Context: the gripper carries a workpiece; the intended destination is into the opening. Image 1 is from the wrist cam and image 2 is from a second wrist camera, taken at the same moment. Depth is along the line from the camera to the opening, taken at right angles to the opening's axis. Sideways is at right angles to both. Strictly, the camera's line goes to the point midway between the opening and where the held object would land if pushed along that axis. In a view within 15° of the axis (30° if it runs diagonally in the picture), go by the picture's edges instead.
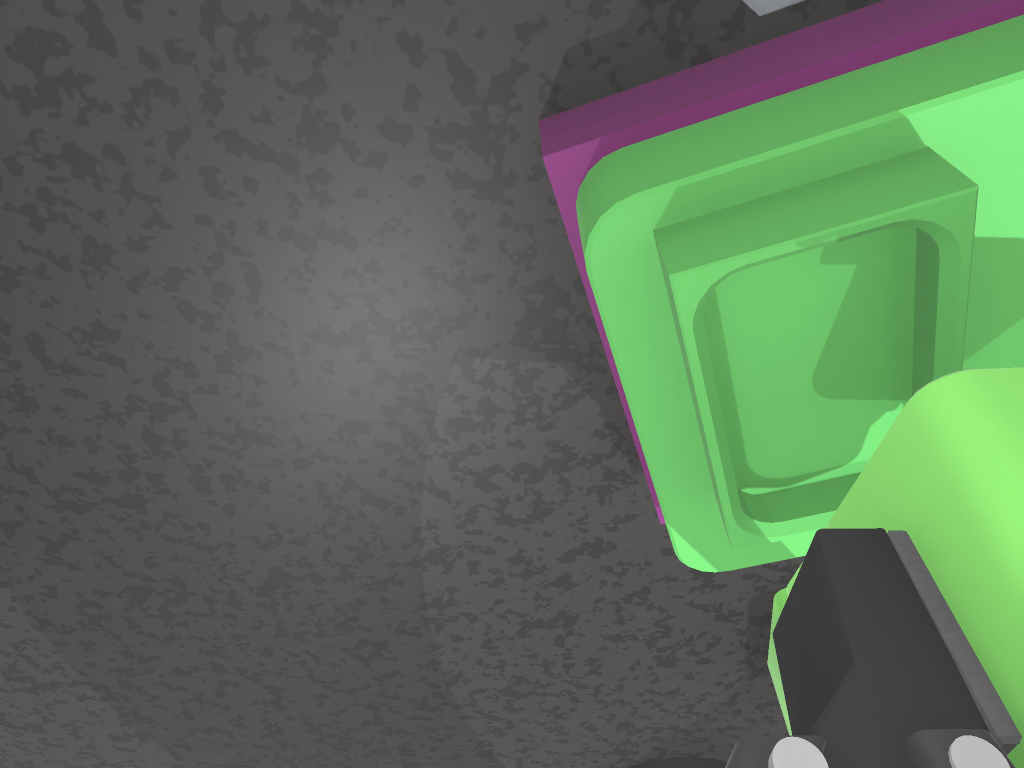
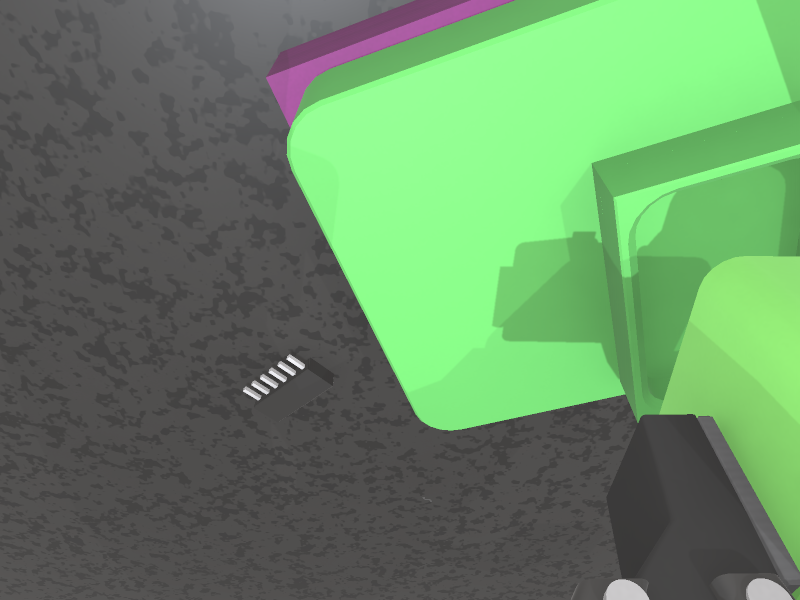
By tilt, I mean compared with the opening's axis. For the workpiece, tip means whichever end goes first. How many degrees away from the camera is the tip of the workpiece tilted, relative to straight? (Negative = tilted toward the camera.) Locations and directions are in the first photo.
-8.5°
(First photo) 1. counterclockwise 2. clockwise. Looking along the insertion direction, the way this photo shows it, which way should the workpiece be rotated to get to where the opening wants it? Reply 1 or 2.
1
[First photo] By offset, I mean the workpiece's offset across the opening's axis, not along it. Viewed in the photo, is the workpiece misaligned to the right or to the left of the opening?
Right
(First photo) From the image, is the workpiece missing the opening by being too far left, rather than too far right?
No
